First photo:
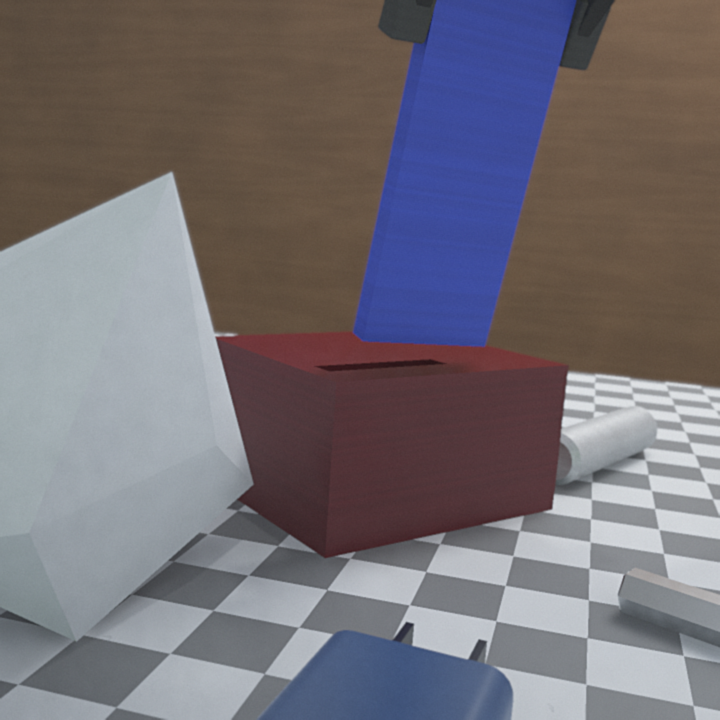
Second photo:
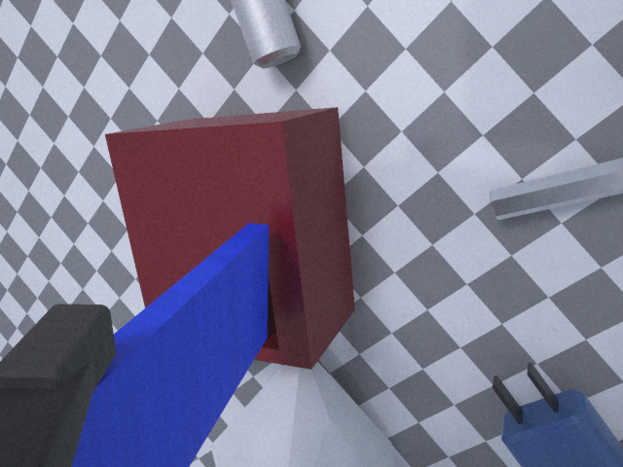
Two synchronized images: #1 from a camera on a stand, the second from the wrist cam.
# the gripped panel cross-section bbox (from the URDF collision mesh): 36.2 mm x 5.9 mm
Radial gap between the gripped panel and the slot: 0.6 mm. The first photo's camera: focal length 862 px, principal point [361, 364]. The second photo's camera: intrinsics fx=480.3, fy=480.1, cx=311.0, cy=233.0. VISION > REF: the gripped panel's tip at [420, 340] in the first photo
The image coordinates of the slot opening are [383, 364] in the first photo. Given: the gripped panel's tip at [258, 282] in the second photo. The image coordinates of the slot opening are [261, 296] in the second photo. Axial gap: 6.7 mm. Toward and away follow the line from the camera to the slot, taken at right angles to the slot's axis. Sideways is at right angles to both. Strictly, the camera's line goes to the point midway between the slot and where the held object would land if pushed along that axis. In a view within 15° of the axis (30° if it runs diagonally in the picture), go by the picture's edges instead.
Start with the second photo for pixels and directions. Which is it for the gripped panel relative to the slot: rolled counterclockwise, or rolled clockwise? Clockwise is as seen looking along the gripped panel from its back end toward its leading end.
Clockwise
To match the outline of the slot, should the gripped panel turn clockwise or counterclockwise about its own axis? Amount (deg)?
Counterclockwise, 8°
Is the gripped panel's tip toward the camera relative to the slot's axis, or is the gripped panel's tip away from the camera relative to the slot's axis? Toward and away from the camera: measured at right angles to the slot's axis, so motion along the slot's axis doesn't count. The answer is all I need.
Toward
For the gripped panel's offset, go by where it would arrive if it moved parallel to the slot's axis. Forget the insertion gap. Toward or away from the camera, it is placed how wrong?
Too much toward the camera
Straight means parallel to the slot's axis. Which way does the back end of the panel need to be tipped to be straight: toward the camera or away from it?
The back end needs to be tipped away from the camera.
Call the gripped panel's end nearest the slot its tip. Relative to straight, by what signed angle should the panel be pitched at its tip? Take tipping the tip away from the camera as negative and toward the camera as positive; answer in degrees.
+10°
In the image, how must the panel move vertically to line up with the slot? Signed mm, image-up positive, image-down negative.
-4.0 mm
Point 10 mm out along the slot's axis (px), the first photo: [385, 326]
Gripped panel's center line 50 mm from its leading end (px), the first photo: [467, 142]
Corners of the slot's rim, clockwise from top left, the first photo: [313, 366], [430, 359], [447, 363], [329, 371]
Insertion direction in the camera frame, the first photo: [-0.07, 0.98, 0.18]
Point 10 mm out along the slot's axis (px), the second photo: [245, 311]
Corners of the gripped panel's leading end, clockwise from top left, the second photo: [249, 222], [269, 224], [267, 337], [249, 335]
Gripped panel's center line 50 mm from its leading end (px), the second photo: [177, 381]
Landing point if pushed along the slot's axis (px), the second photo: [269, 273]
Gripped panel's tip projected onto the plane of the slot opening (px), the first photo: [418, 366]
